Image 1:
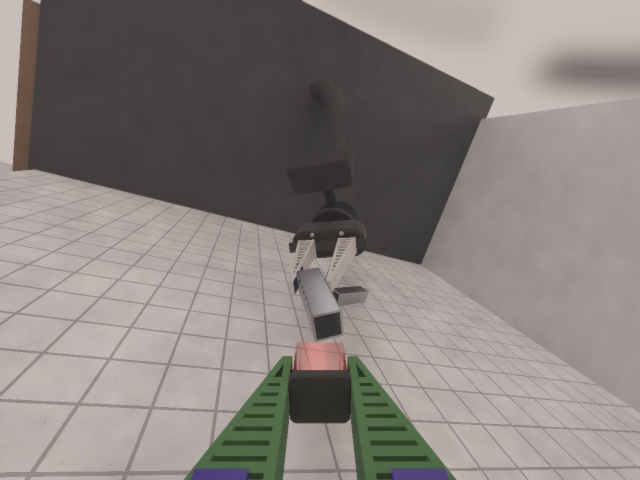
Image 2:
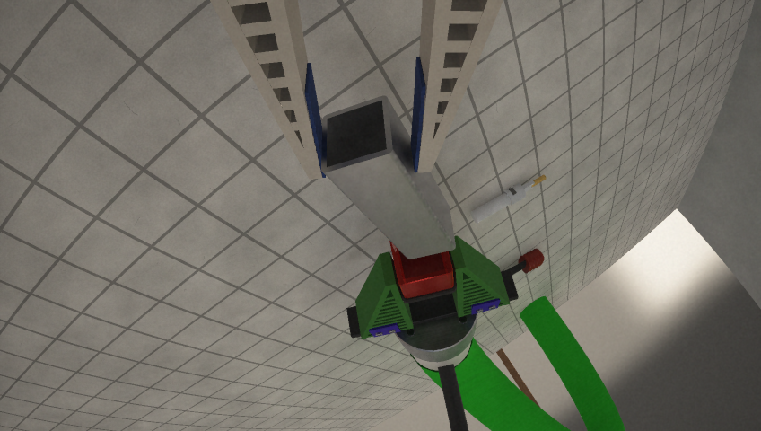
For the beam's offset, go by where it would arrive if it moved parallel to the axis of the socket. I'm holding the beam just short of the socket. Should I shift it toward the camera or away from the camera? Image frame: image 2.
I should shift it away from the camera.
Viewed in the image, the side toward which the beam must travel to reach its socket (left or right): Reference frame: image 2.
Left
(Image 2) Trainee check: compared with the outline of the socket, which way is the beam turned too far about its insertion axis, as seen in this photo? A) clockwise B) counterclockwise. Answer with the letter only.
A
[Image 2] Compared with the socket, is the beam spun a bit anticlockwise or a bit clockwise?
clockwise
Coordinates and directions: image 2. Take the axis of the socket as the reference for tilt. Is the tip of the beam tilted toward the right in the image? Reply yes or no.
yes
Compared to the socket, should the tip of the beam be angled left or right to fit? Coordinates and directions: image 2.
Left.
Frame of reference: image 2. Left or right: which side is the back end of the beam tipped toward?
Left
